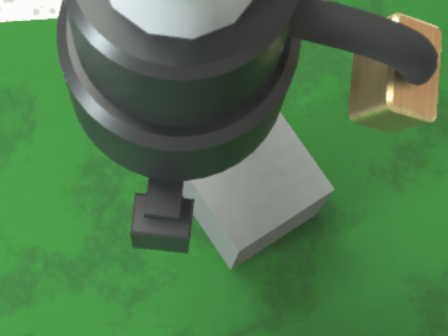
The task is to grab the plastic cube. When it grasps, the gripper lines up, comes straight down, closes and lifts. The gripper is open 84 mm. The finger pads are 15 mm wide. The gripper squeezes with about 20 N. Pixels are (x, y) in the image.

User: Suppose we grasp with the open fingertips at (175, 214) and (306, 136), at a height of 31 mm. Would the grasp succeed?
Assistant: Yes
